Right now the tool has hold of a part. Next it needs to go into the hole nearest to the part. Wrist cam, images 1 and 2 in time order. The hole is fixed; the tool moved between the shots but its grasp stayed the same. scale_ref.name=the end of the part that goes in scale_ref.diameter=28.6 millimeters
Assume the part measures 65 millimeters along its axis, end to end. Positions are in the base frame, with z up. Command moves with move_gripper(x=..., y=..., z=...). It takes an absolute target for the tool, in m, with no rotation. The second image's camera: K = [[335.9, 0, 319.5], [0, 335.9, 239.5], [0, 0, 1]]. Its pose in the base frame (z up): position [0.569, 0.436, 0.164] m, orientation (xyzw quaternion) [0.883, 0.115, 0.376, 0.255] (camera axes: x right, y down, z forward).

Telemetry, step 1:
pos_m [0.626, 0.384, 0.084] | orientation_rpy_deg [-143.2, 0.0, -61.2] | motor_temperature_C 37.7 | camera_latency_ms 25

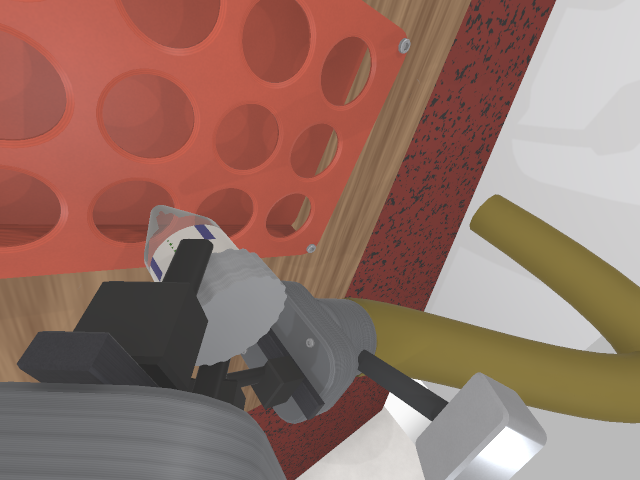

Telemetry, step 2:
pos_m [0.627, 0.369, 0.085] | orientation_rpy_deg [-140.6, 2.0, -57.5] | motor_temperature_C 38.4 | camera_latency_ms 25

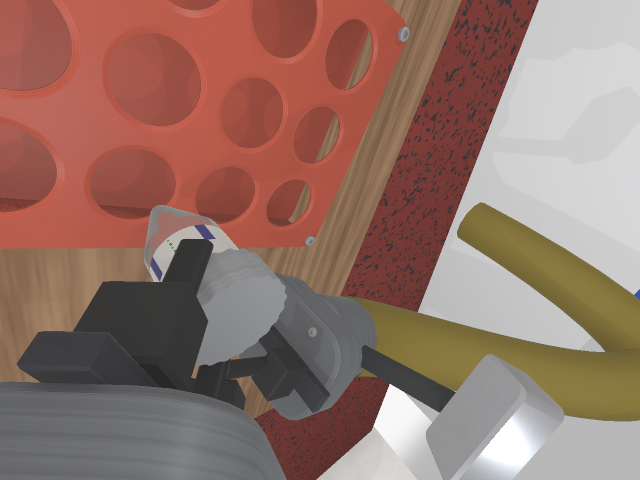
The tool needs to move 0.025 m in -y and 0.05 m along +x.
move_gripper(x=0.677, y=0.344, z=0.085)

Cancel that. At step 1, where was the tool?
[0.626, 0.384, 0.084]

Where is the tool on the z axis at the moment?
0.085
